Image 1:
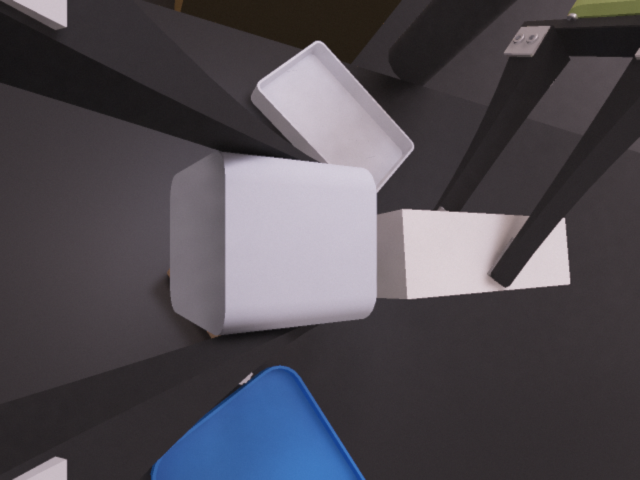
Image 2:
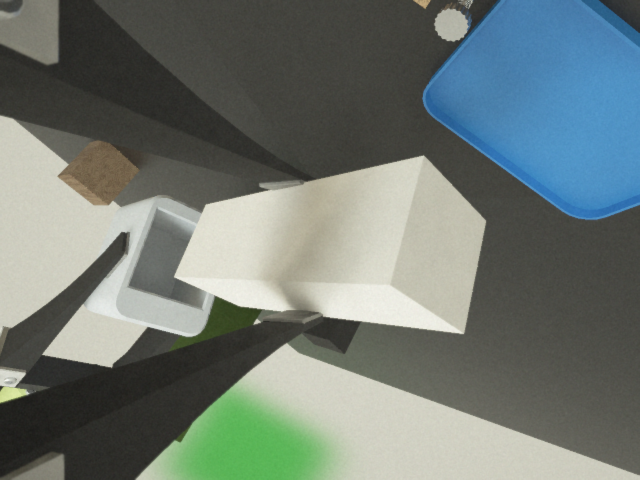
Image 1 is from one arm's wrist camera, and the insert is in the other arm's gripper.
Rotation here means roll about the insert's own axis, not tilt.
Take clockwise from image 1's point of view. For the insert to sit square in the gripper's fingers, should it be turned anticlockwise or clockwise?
Clockwise
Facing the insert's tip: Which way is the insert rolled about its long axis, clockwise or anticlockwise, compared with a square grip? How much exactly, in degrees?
26° anticlockwise
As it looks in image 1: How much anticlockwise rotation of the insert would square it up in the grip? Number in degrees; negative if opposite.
-26
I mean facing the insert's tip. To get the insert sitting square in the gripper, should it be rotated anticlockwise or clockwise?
Clockwise
